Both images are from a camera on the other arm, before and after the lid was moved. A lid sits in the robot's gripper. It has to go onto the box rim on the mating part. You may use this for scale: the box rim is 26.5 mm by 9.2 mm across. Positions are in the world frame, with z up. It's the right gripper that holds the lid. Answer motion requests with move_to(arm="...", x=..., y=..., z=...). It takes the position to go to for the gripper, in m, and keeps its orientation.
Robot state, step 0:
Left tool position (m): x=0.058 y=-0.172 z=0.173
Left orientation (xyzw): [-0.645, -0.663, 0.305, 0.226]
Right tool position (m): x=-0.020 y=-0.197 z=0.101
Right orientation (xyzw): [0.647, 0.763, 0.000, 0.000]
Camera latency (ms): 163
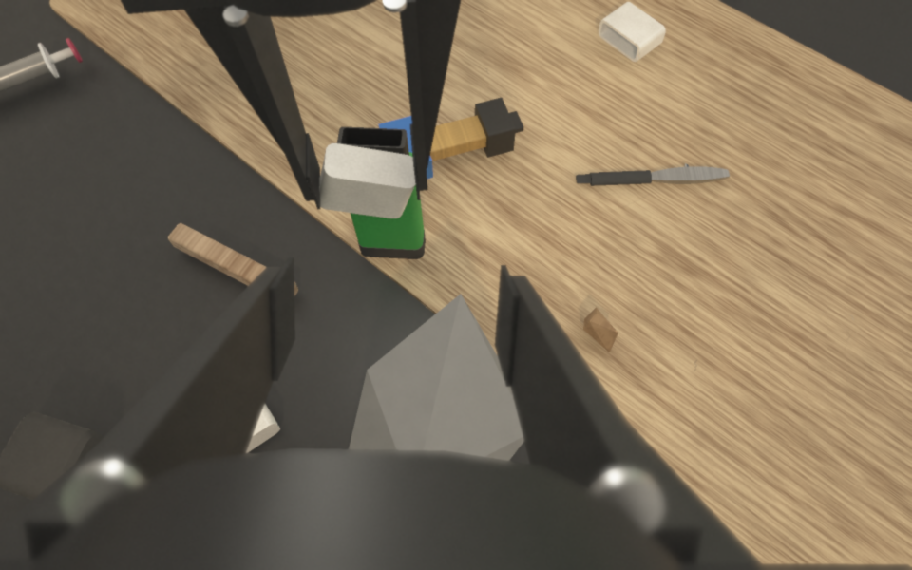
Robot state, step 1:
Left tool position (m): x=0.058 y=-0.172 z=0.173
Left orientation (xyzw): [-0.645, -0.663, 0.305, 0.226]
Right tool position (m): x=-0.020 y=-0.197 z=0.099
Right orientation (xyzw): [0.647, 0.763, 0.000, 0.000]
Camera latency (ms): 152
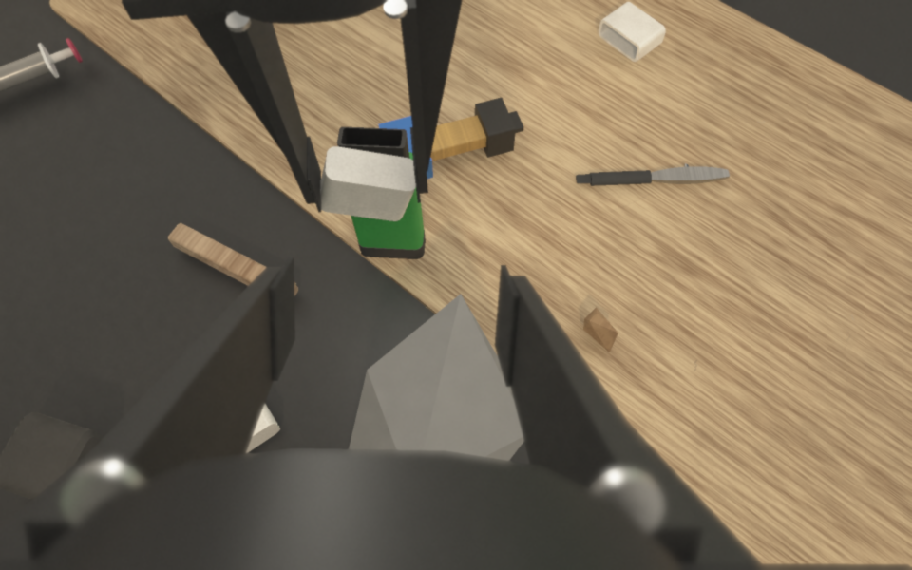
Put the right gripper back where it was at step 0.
move_to(arm="right", x=-0.020, y=-0.197, z=0.101)
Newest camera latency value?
152 ms
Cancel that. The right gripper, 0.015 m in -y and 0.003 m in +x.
move_to(arm="right", x=-0.017, y=-0.212, z=0.099)
